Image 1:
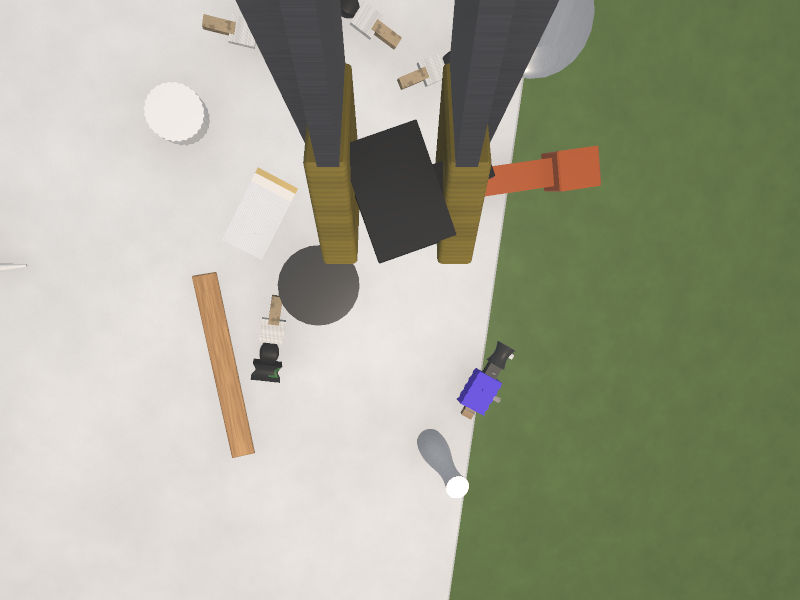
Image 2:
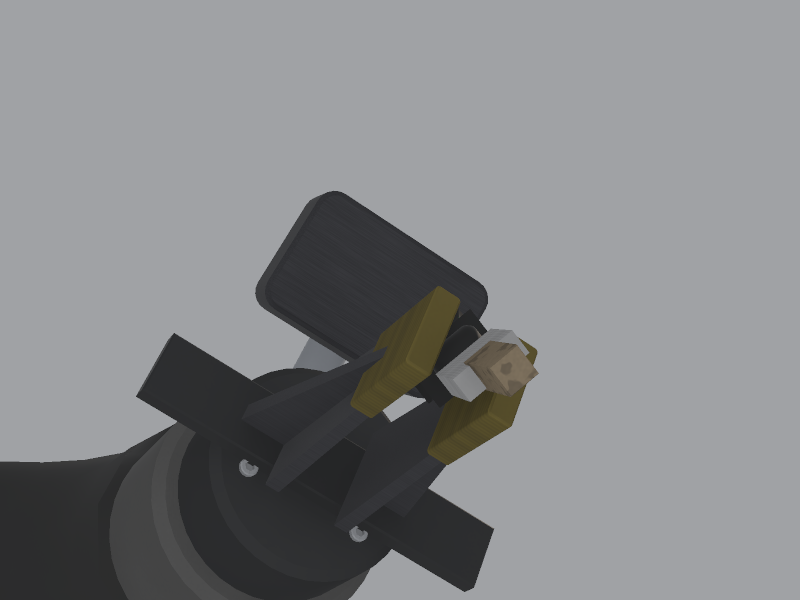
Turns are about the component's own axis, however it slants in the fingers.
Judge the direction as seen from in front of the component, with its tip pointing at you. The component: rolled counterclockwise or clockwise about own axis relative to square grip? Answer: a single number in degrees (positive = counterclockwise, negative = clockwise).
-20
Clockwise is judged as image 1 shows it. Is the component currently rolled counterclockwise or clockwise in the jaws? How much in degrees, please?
Counterclockwise, 20 degrees
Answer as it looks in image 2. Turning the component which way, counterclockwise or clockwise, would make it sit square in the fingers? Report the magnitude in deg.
Counterclockwise, 20 degrees
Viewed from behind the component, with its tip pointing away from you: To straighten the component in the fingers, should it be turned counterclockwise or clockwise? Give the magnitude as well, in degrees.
Clockwise, 20 degrees
